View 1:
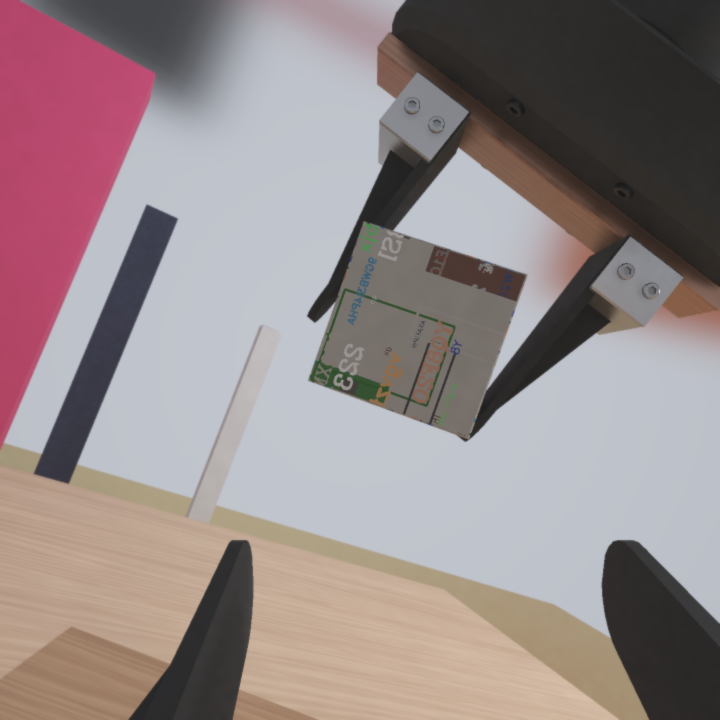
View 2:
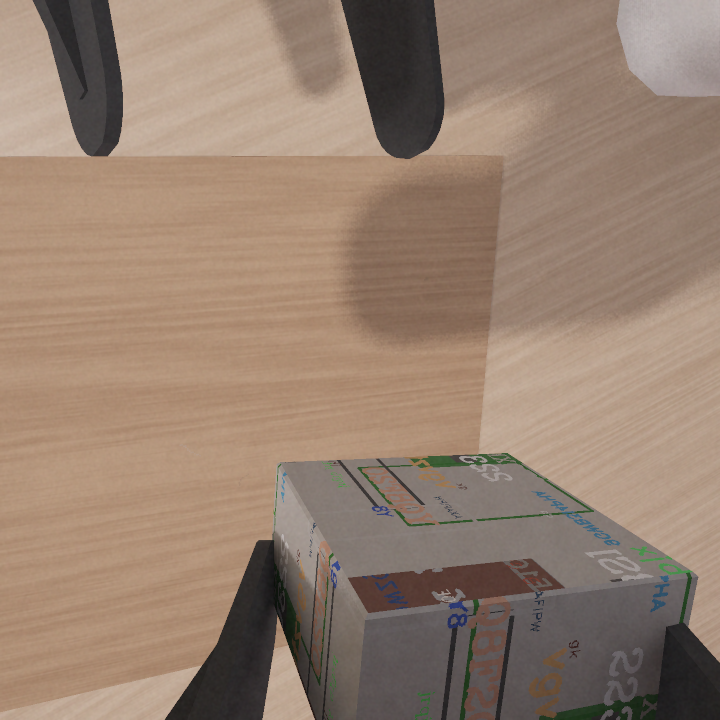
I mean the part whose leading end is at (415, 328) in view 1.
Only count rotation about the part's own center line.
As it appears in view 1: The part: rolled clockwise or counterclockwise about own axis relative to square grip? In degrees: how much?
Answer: Counterclockwise, 19 degrees
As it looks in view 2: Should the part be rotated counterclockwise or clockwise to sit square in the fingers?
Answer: Clockwise
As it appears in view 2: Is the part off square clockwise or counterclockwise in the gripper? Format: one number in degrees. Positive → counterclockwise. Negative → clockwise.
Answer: +19
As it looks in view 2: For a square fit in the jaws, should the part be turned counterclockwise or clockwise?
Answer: Clockwise
